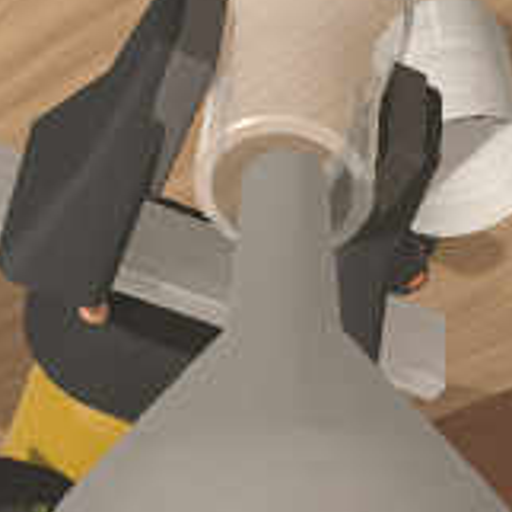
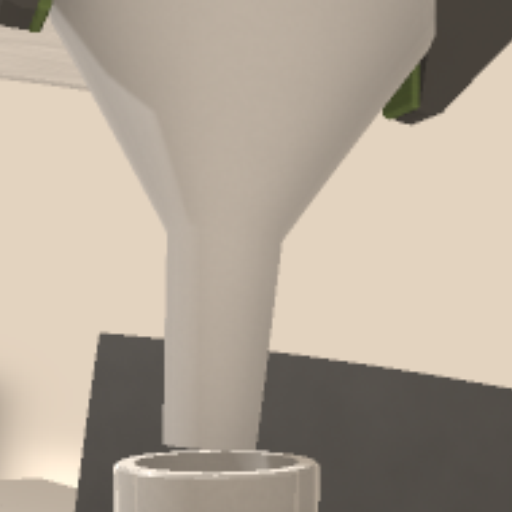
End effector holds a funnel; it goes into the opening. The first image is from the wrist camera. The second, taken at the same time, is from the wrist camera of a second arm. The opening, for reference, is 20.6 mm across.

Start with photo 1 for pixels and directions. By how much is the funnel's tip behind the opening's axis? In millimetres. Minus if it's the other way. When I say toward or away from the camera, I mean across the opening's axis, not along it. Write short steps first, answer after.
Photo 1: tip at [284, 184], opening at [283, 193]
Photo 2: tip at [209, 446], opening at [216, 460]
Let g be the gap along the axis, d the offset away from photo 1's camera, and s the offset to the right in photo 1
s ≈ 0.0 mm
In photo 1 it looks -1.1 mm out along the axis: 0.69 g + 0.72 d = -1.1
In photo 2 it looks 1.8 mm out along the axis: 0.99 g - 0.12 d + 0.04 s = 1.8
Solving: g = 1.5 mm, d = -2.9 mm
So: -2.9
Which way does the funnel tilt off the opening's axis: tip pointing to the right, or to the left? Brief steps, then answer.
Tip at [284, 184]
50 mm back along its center line: [283, 497]
If it were straight, that would be at [247, 495]
The difference has a component of 35.8 px to the right
At about 8.59 px/mm, that's 35.8 / 8.59 = 4.2 mm
Its rear end leans asin(4.2 / 50) = 5° that way, so its tip points to the left
So: left
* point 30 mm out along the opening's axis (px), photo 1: [262, 363]
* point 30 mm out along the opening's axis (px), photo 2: [215, 220]
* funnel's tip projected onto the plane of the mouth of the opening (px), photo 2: [209, 458]
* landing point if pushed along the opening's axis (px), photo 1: [285, 176]
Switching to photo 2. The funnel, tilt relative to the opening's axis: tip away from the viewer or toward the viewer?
toward
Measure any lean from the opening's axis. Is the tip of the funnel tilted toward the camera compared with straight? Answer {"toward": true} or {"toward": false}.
{"toward": true}
